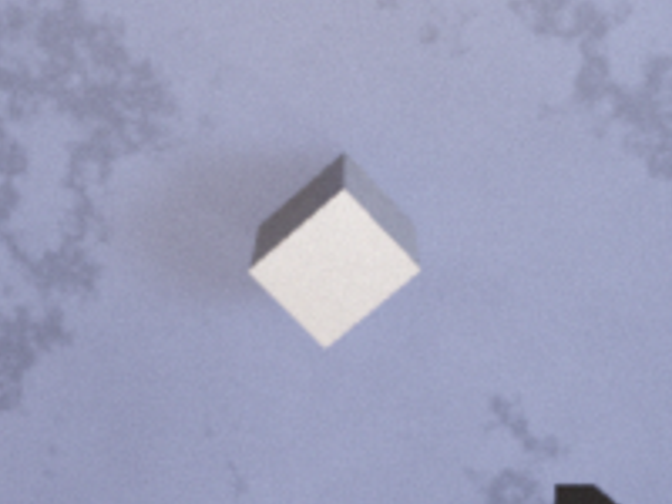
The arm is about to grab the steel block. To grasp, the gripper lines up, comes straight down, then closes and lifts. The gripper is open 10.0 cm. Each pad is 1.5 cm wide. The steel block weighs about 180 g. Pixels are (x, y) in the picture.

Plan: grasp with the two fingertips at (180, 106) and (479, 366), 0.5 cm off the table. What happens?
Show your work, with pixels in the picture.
Way in: clear.
The fingers overlap it by 2.5 cm from their tips.
Width at the pads: 2.6 cm
Once gripped, the pads press on it head-on.
Weight: about 180 g
Center of mass: (335, 246), 0.2 cm horizontally from the middle of where it's gripped
The pads can hold that.
Answer: It's held firmly, and lifts cleanly.
